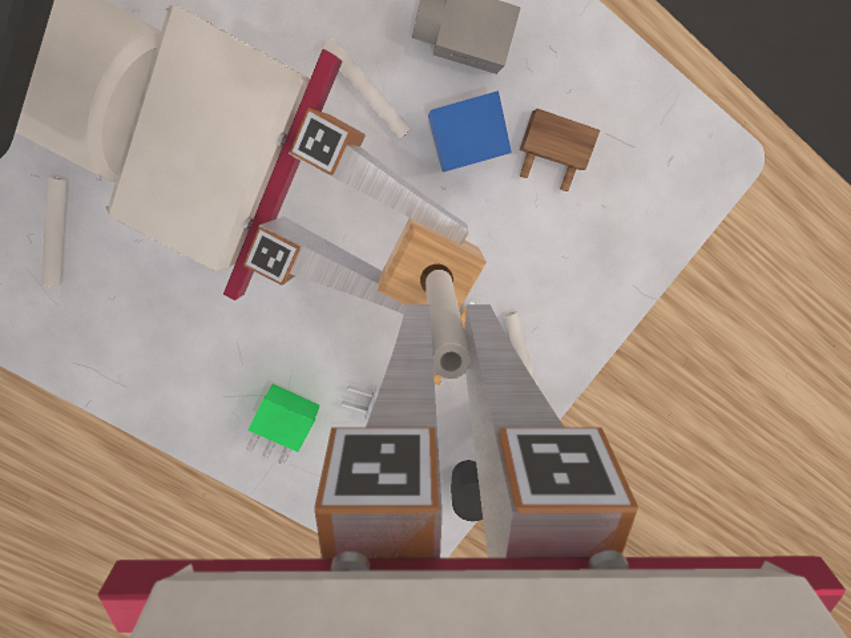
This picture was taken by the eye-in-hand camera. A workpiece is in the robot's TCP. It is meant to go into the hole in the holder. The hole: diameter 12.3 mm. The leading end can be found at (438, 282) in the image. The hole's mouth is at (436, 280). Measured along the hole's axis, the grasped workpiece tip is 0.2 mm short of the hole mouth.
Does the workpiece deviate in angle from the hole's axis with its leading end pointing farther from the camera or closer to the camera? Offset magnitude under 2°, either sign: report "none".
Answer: none
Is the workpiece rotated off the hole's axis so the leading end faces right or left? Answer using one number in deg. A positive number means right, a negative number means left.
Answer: 0
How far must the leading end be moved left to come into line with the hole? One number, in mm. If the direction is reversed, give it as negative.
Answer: 0.7
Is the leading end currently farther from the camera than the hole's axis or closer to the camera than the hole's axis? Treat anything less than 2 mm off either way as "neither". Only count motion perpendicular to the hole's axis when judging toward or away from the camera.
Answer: neither
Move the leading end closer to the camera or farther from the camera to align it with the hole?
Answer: Closer
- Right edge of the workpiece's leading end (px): (452, 280)
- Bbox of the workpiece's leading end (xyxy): [425, 269, 452, 294]
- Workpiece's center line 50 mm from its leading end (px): (446, 333)
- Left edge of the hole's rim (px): (420, 282)
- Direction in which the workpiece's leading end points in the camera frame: [-0.02, -0.35, 0.94]
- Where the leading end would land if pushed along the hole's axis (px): (438, 282)
